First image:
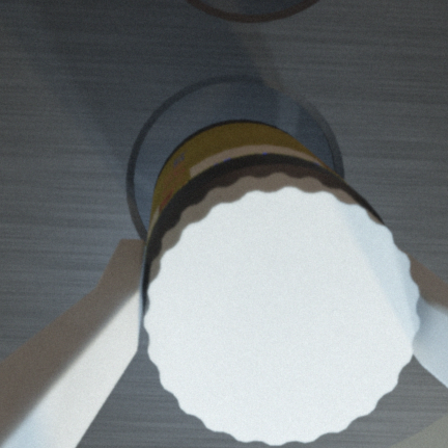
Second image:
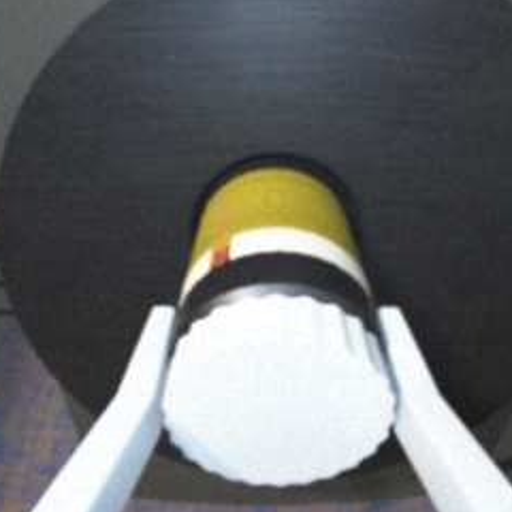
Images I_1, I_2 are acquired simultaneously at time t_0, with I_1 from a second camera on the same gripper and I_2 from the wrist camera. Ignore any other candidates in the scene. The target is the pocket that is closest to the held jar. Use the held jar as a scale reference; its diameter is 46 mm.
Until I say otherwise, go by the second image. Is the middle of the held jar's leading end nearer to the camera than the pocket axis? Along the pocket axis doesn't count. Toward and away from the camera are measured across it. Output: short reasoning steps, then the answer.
The second image: leading end at (273, 223), pocket at (276, 235)
The first image: leading end at (238, 204), pocket at (235, 187)
Let g be the gap along the axis, d the offset away from the second image's camera, and s the offset to the right in the second image
s ≈ -0.8 mm
In the second image it looks -4.2 mm out along the axis: 0.48 g + 0.88 d = -4.2
In the first image it looks 4.7 mm out along the axis: 0.22 g - 0.9 d - 0.37 s = 4.7
Solving: g = 0.2 mm, d = -4.9 mm
Answer: yes
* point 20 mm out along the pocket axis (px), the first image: (241, 203)
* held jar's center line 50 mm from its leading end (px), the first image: (258, 260)
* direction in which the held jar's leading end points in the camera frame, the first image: [-0.01, -0.28, 0.96]
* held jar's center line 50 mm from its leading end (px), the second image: (276, 317)
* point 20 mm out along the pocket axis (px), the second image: (277, 267)
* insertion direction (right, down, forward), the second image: [-0.02, -0.40, 0.92]
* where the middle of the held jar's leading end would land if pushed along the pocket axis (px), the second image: (273, 222)
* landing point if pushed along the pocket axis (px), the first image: (238, 204)
